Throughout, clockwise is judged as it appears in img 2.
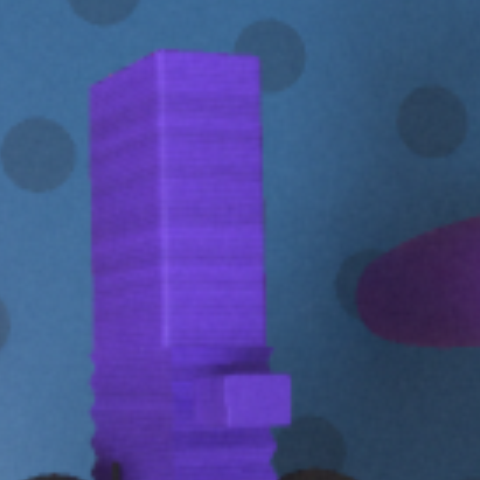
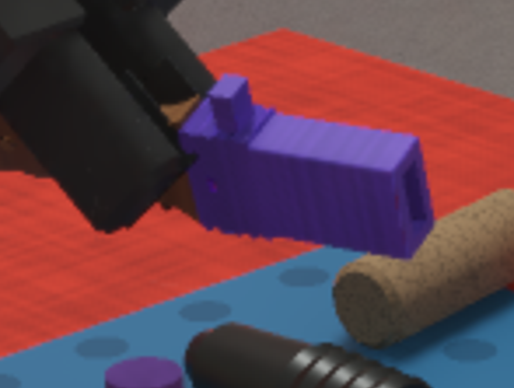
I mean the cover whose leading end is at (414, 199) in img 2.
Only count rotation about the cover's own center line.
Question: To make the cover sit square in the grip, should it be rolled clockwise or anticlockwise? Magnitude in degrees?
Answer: clockwise, 23°
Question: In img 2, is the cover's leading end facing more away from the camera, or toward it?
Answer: toward
